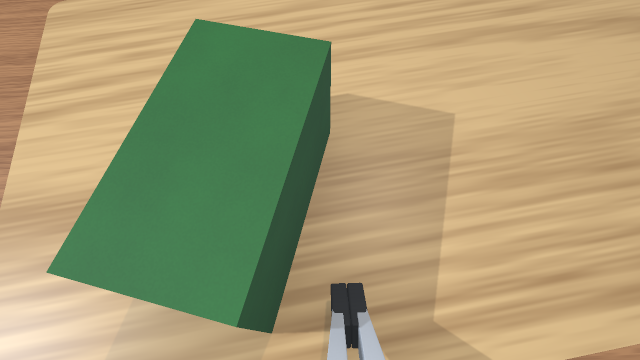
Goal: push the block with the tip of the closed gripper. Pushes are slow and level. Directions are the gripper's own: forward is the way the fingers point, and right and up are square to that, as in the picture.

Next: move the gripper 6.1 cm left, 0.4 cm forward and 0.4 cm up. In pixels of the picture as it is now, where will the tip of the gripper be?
(202, 282)

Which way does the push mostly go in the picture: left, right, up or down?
left

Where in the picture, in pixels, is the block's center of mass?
(234, 179)

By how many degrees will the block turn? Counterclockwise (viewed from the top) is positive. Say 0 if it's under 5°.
-33
